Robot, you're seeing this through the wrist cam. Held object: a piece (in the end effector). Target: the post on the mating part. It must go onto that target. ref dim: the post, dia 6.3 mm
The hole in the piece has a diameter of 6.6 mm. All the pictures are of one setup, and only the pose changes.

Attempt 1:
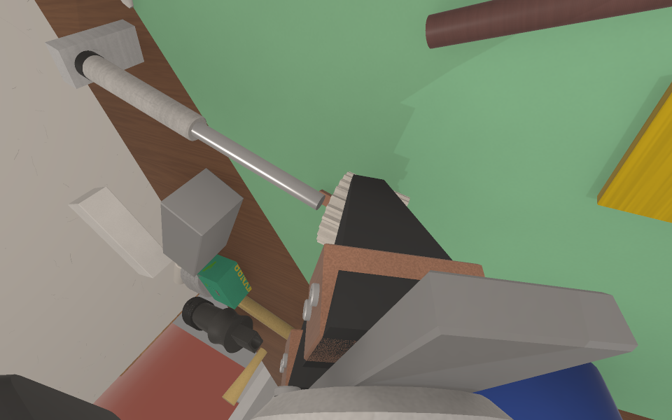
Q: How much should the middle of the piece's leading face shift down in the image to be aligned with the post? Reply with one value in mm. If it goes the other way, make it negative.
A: 1.1
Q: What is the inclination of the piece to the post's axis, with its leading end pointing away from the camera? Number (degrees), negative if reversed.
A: 0
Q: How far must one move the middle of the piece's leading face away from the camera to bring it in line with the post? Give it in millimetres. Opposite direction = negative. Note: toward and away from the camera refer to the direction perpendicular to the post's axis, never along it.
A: 4.0
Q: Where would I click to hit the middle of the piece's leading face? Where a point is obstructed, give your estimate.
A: [334, 207]

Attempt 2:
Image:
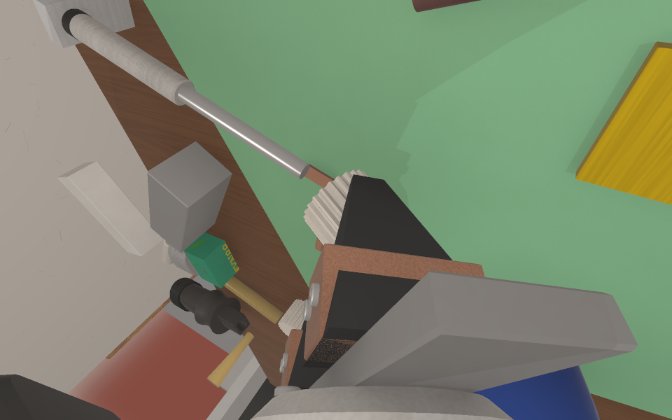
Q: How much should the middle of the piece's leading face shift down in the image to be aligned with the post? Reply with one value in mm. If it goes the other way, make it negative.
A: -1.7
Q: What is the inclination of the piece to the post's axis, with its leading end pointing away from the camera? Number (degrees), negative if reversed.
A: 14
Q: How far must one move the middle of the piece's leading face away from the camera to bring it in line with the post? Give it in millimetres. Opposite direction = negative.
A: 1.3
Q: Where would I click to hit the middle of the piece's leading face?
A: [335, 197]

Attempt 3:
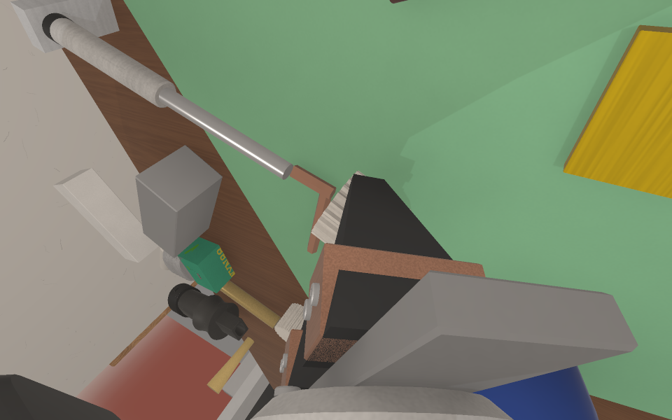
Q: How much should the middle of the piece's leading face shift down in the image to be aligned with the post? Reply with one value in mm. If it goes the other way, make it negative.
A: -0.1
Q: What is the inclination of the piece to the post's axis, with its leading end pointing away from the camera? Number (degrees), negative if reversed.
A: -5
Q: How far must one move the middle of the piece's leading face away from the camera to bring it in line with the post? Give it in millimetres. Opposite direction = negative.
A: 0.0
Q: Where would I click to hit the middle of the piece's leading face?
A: [335, 201]

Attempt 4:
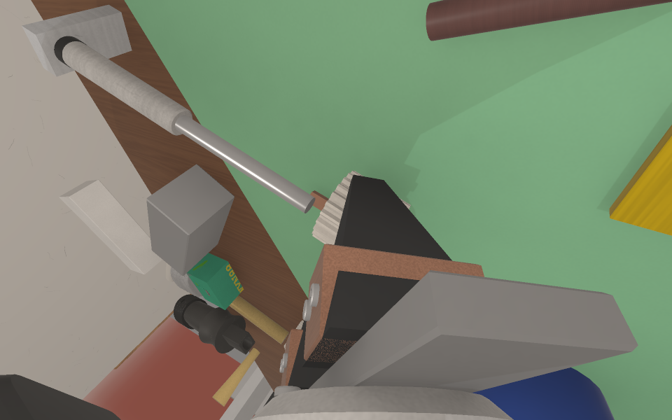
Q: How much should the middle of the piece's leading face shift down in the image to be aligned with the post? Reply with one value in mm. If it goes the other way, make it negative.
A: 4.9
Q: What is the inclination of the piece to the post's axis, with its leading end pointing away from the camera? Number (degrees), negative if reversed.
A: 0
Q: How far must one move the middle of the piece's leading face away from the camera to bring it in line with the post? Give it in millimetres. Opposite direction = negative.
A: -3.8
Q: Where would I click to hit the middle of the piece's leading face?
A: [334, 203]

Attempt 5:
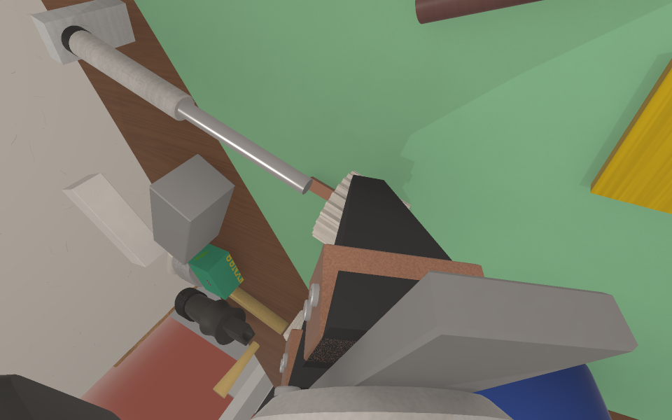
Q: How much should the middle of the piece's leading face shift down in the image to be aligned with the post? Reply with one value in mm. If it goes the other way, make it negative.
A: 0.0
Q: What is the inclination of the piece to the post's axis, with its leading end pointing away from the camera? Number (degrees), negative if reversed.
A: 0
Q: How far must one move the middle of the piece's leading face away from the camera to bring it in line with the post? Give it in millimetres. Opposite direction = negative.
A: 0.0
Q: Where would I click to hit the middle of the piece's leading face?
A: [334, 203]
